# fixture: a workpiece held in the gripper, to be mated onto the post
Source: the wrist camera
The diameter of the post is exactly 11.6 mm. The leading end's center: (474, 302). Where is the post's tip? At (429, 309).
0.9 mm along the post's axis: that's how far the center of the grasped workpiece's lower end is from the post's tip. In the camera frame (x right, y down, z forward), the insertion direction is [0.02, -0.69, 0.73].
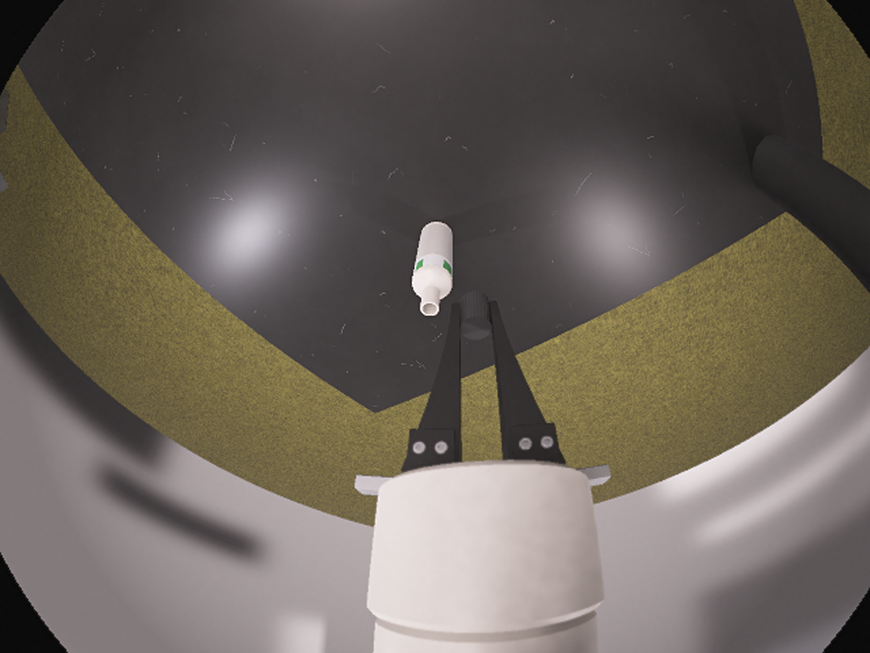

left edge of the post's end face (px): (420, 309)
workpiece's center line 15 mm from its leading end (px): (475, 319)
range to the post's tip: 19.3 cm
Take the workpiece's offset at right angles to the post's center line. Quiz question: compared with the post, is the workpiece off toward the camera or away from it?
Toward it
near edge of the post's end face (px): (429, 301)
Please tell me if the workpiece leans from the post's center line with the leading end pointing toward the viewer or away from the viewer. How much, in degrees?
1 degree away
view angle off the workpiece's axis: 38 degrees
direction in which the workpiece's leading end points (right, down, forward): [0.03, -0.67, 0.74]
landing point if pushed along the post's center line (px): (474, 301)
